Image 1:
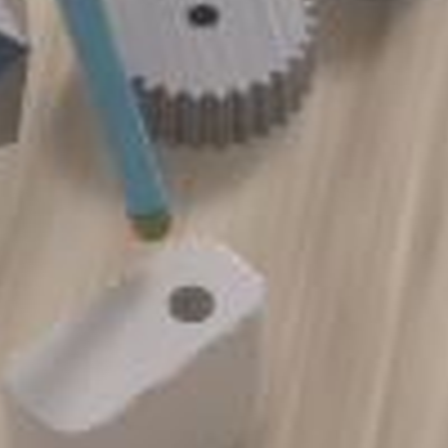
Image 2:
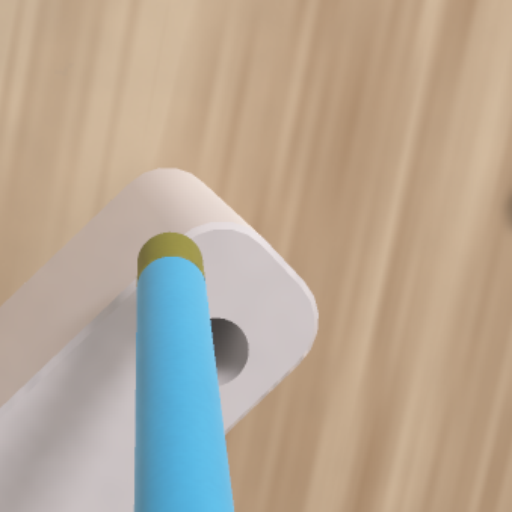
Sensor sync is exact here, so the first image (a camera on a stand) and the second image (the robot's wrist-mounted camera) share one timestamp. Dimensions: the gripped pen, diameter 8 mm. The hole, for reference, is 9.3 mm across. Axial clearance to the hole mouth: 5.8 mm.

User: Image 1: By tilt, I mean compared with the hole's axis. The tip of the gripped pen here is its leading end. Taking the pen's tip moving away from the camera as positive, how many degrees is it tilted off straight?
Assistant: 4°
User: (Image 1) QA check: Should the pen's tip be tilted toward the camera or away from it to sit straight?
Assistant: The tip should be tilted 4° toward the camera.
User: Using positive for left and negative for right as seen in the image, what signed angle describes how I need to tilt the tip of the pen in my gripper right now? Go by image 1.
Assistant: 10°
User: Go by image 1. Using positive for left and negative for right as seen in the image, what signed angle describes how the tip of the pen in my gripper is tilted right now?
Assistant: -10°
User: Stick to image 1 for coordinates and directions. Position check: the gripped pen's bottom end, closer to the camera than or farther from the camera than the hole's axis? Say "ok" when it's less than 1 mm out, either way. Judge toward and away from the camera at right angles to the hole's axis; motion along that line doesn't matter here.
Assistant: Farther
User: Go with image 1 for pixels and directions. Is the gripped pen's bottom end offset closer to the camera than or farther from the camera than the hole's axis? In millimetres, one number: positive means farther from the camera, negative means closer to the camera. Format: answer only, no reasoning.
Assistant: 14
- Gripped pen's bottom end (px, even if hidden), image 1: (154, 228)
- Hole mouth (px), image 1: (191, 304)
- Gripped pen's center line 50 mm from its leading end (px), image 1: (101, 65)
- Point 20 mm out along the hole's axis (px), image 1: (190, 235)
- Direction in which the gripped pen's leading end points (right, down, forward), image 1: [0.16, 0.51, 0.84]
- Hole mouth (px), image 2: (213, 352)
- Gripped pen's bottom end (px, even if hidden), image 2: (169, 260)
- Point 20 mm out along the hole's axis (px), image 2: (252, 408)
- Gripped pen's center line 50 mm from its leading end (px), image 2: (180, 453)
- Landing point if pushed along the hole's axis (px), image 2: (161, 248)
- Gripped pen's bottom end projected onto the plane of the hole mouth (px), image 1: (154, 247)
